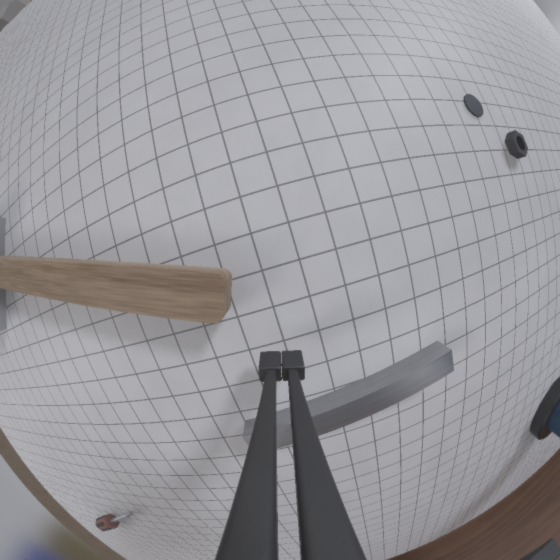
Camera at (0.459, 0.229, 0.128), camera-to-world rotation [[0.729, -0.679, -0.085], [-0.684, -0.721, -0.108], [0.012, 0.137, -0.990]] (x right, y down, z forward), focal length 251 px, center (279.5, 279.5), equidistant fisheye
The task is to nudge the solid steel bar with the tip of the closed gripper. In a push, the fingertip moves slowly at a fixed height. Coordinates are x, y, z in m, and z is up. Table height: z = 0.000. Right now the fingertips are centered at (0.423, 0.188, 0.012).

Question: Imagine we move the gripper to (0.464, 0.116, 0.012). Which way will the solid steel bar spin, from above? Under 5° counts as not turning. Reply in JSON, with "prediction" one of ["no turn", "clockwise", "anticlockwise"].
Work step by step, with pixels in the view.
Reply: The push goes from (281, 357) to (413, 385).
In the view, it goes mostly right.
The center of mass is at (352, 403). Projected to the push's height, it's at (354, 407).
The push's line passes above the center of mass.
Pushing right, above the center of mass, turns it clockwise.
Answer: {"prediction": "clockwise"}
